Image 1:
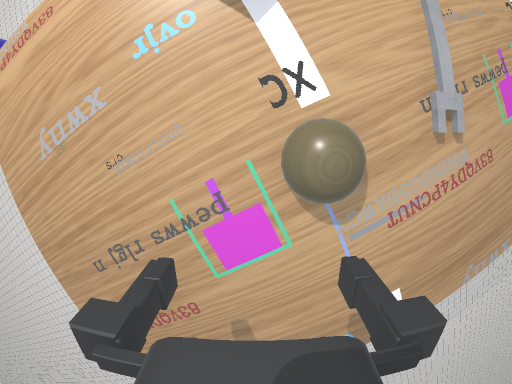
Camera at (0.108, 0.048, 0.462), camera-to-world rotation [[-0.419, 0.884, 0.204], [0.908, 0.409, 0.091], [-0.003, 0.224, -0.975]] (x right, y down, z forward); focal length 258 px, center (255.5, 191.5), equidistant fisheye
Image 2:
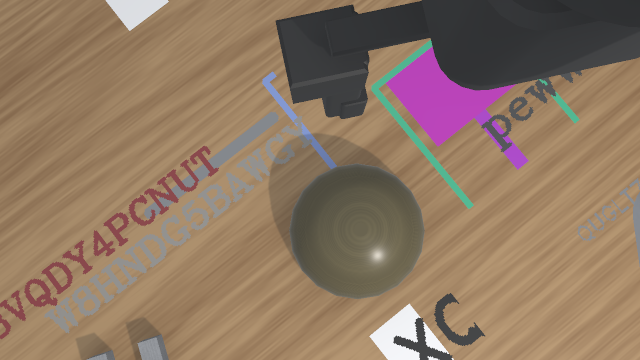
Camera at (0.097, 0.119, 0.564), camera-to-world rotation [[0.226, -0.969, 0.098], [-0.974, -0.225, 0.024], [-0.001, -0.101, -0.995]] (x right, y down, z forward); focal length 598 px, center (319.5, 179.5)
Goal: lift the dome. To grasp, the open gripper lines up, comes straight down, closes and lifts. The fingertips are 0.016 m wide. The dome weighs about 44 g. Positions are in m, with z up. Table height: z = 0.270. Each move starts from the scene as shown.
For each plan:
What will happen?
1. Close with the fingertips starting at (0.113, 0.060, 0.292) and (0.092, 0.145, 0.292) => It slips out of the fingers as they lift.
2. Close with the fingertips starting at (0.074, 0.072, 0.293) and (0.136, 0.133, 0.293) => It slips out of the fingers as they lift.
